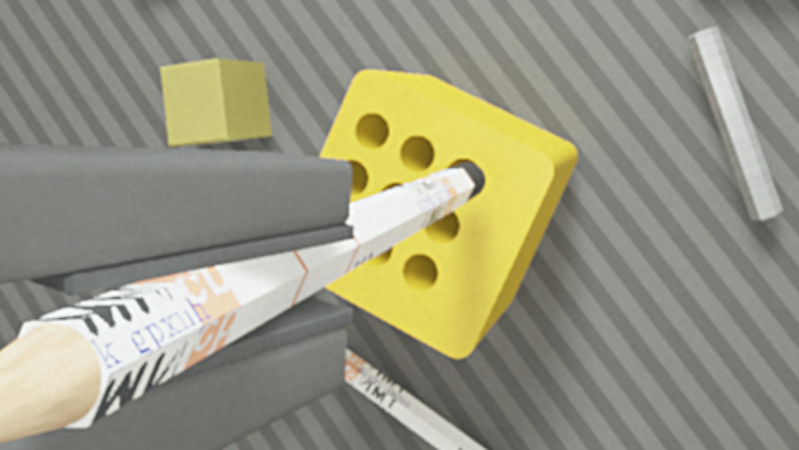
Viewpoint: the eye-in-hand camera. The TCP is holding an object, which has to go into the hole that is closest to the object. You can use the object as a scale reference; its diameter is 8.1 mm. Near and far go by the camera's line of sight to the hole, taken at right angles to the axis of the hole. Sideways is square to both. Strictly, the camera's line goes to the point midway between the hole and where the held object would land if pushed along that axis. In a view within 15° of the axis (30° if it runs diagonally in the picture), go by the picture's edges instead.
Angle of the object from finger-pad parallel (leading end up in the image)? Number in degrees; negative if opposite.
0
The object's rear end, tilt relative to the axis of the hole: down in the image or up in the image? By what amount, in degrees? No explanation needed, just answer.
1° down
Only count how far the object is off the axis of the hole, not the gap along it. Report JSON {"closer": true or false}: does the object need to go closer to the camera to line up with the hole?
{"closer": false}
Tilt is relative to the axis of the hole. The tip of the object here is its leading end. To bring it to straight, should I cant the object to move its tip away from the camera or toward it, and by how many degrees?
Tip toward the camera, 2°
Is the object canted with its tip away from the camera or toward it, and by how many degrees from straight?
Tip away from the camera, 2°
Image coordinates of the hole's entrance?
(463, 176)
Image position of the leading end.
(469, 179)
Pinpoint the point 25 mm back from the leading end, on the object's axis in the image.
(439, 193)
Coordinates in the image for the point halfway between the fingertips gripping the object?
(311, 263)
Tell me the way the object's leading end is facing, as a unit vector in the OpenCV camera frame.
[0.15, 0.00, 0.99]
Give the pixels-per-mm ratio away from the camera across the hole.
4.1
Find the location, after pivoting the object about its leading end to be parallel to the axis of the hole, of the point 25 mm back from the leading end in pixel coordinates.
(434, 193)
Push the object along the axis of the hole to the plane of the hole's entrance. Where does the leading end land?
(477, 176)
